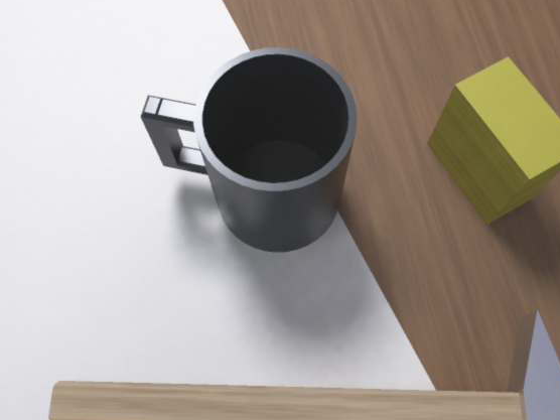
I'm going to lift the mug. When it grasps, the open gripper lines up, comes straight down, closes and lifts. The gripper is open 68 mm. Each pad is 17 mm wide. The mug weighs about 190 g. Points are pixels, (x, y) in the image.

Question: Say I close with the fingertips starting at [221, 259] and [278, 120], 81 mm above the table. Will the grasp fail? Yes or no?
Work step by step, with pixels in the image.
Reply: Way in: clear.
The fingers overlap it by 6 mm from their tips.
Width at the pads: 4 mm
Once gripped, the pads press on it head-on.
Weight: about 190 g
Center of mass: [265, 162], 33 mm horizontally from the middle of where it's gripped
The pads can hold that.
Answer: No
